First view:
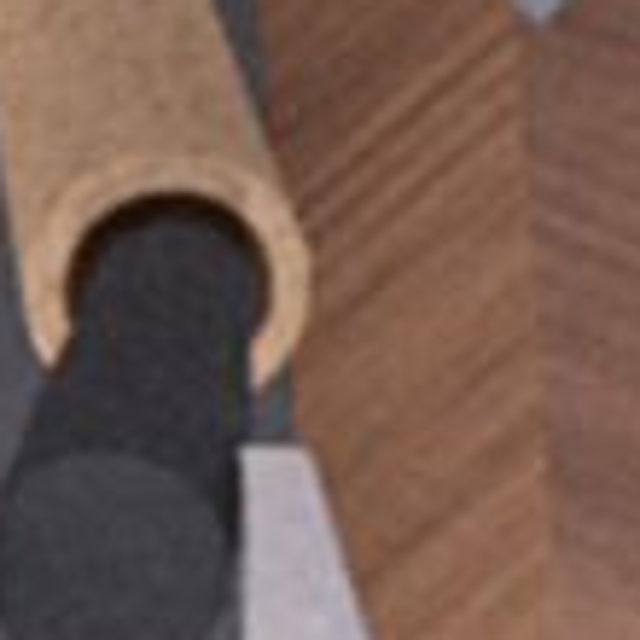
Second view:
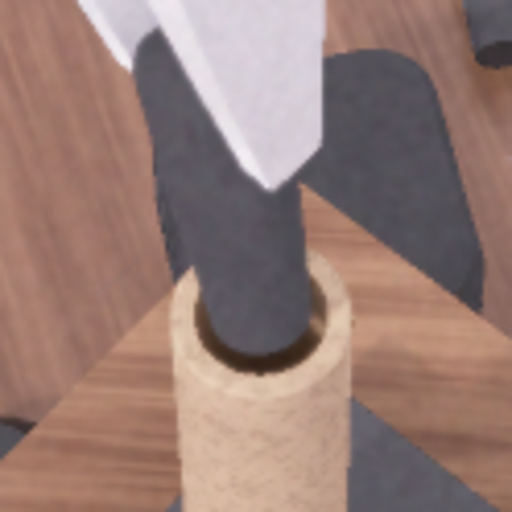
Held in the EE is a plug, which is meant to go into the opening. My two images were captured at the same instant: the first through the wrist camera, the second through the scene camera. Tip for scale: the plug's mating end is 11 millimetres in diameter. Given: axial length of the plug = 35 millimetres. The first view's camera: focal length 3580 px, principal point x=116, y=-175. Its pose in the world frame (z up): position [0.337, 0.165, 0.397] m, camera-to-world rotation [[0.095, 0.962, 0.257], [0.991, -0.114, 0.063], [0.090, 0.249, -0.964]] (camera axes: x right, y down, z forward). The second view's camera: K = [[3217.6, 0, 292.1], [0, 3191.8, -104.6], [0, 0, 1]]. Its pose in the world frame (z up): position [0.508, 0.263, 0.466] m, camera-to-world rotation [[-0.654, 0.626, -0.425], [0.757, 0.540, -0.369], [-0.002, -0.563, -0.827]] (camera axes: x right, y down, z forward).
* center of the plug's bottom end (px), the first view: x=174, y=298
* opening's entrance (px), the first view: x=168, y=289
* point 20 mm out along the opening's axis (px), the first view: x=209, y=438
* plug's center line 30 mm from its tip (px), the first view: x=117, y=527
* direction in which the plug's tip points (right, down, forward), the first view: [0.11, -0.23, 0.97]
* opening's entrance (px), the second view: x=261, y=314
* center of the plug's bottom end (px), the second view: x=261, y=312
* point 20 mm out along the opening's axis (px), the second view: x=258, y=205
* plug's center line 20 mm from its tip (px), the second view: x=230, y=172
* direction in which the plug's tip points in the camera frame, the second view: [0.12, 0.68, 0.72]
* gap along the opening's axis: 0.001 m
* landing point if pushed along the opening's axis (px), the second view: x=262, y=317
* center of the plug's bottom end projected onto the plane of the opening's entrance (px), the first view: x=172, y=291
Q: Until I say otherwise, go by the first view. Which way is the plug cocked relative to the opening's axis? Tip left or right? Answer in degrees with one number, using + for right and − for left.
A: 11
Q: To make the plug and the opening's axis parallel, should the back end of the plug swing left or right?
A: right
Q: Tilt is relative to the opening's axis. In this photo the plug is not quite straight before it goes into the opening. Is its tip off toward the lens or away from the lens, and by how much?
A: Away from the lens, 4°
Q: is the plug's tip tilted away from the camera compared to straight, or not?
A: yes
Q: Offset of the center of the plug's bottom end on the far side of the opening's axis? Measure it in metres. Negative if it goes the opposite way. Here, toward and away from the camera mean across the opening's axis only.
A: 0.000
